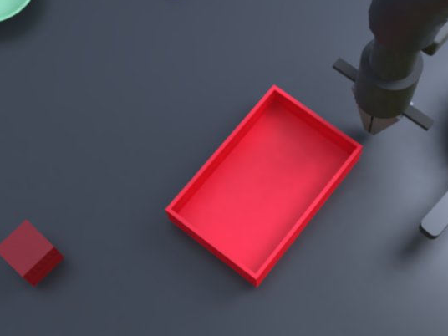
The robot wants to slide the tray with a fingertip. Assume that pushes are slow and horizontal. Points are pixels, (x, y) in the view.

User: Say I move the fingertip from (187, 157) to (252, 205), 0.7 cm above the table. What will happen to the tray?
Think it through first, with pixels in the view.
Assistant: In the view, it goes mostly right.
The center of mass is at (265, 185).
The push's line passes below the center of mass.
Pushing right, below the center of mass, turns it counterclockwise.
Answer: It slides, and turns counterclockwise by about 20° (seen from above).
